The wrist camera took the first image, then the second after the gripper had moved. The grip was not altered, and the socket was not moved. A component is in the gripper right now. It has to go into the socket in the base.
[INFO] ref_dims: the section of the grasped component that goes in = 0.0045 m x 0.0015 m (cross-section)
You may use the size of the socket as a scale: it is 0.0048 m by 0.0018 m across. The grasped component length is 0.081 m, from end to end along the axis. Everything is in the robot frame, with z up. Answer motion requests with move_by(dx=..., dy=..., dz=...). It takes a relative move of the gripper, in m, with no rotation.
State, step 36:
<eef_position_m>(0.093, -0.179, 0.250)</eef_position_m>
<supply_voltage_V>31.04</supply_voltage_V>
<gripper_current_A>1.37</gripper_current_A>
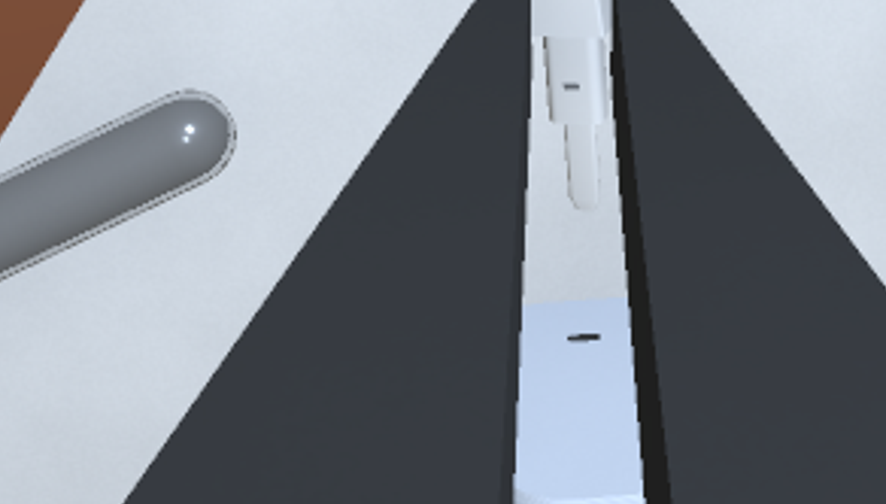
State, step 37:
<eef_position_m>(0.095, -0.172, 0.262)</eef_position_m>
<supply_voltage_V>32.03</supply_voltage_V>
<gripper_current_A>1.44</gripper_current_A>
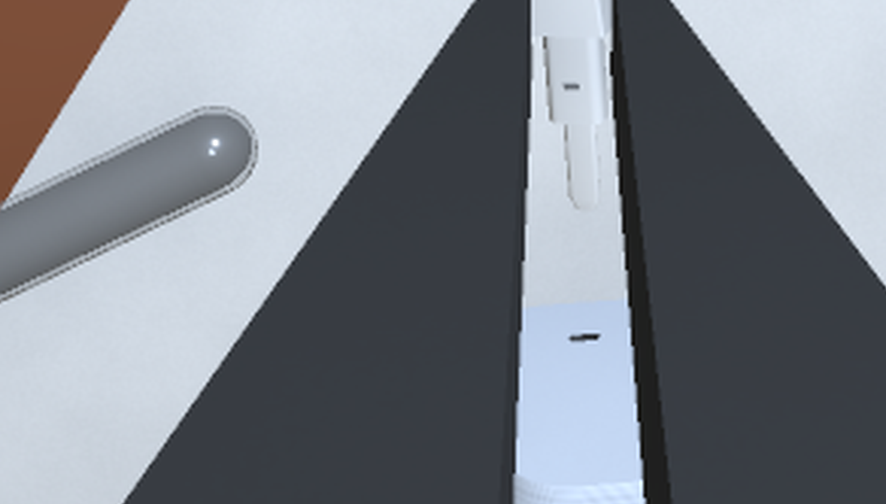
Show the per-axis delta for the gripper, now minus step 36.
(0.002, 0.007, 0.012)
